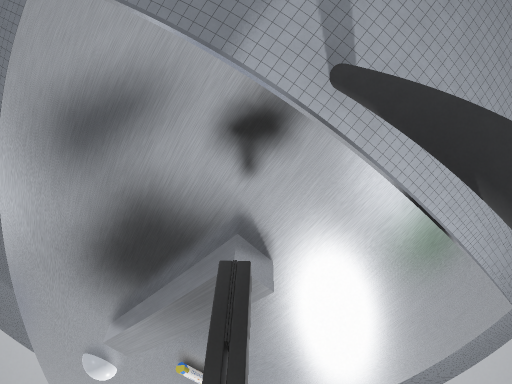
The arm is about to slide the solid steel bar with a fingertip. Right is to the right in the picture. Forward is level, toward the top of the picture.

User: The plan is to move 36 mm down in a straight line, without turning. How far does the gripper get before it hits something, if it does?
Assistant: All the way
